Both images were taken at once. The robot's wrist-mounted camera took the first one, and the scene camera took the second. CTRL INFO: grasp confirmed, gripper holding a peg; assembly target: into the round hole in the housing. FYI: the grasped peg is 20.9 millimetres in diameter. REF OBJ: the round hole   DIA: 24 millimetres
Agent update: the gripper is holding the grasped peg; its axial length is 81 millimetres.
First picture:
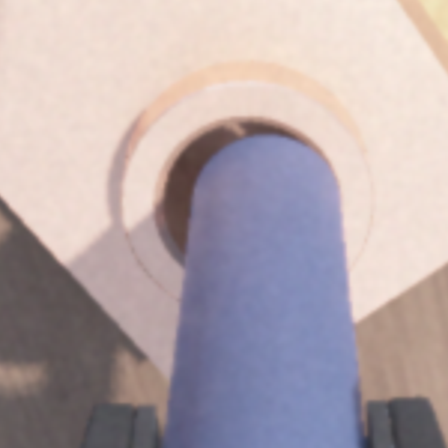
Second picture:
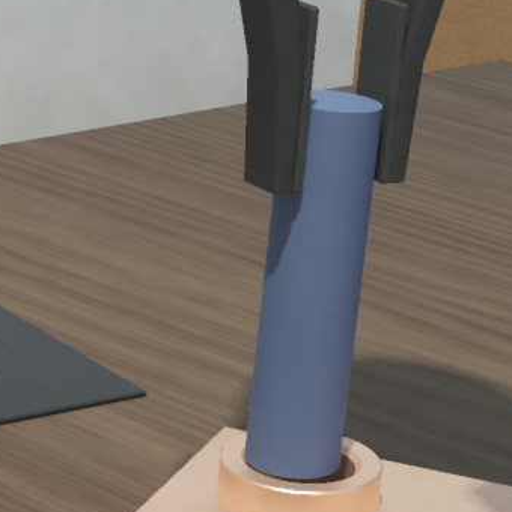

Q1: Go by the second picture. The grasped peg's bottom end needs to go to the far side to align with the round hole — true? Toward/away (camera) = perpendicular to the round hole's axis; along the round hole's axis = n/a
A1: Yes
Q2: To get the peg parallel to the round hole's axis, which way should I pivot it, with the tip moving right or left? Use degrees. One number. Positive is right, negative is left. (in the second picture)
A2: 0.8
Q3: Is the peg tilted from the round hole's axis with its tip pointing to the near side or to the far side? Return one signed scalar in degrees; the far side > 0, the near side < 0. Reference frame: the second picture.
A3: -0.7
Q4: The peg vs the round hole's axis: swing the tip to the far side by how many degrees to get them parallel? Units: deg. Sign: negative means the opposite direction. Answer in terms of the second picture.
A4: 0.7
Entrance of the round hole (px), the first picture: (247, 207)
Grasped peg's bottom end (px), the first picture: (267, 207)
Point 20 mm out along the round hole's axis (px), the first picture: (247, 269)
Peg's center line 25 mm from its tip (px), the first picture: (266, 287)
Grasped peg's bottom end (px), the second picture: (292, 459)
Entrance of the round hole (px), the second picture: (301, 458)
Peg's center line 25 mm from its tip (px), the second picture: (304, 351)
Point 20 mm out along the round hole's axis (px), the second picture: (310, 373)
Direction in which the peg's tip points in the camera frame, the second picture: [-0.12, 0.97, 0.22]
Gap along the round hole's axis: 0 mm
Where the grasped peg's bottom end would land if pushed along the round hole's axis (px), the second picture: (291, 460)
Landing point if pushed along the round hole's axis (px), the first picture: (266, 206)
